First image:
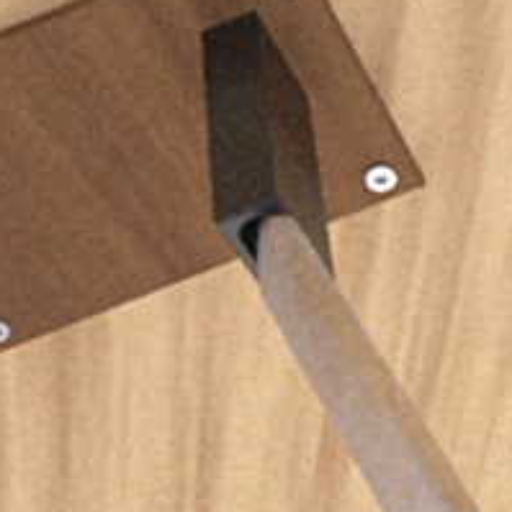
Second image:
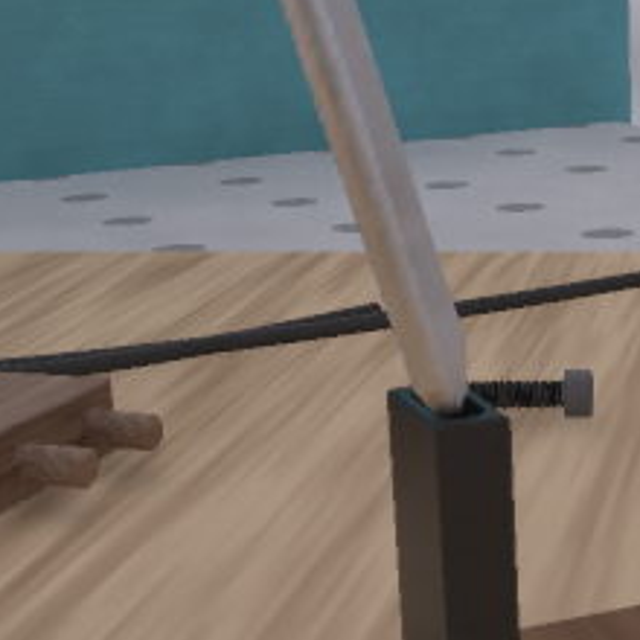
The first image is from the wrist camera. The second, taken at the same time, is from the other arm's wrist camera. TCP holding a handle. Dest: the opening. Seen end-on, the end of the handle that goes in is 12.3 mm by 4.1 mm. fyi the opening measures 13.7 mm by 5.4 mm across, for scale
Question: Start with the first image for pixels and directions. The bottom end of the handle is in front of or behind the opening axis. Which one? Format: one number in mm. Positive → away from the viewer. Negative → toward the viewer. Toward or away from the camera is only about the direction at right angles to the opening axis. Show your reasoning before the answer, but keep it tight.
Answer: The first image: leading end at [269, 244], opening at [277, 257]
The second image: leading end at [452, 401], opening at [446, 401]
Let g be the gap along the axis, d the offset away from the first image's camera, and s the offset to the right in the first image
s ≈ -0.8 mm
In the first image it looks -1.6 mm out along the axis: 0.65 g + 0.76 d = -1.6
In the second image it looks 0.0 mm out along the axis: 0.96 g + 0.28 d + 0.02 s = 0.0
Solving: g = 0.8 mm, d = -2.8 mm
Answer: -2.8

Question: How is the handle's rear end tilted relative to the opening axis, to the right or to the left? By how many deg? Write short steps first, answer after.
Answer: Leading end at [269, 244]
30 mm back along its center line: [352, 384]
If it were straight, that would be at [287, 422]
The difference has a component of 68.5 px to the right
At about 9.57 px/mm, that's 68.5 / 9.57 = 7.2 mm
Its rear end leans asin(7.2 / 30) = 14° that way, so its leading end points to the left
Answer: Right, 14 deg

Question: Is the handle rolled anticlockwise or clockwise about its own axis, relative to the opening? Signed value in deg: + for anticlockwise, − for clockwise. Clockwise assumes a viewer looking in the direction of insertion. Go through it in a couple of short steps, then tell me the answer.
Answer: Across its leading end, its midline runs from [258, 245] to [279, 243]
Matched to the opening, that would run from [260, 249] to [277, 238]
So it's rolled about 32° clockwise
Answer: -32

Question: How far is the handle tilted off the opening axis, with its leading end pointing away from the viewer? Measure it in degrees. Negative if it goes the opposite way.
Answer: 7
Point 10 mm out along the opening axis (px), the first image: [283, 311]
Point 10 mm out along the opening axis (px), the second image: [441, 309]
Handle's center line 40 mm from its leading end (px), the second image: [328, 30]
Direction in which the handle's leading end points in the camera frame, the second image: [0.26, 0.88, 0.40]
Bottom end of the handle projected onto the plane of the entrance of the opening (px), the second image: [452, 409]
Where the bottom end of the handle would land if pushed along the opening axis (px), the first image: [268, 239]
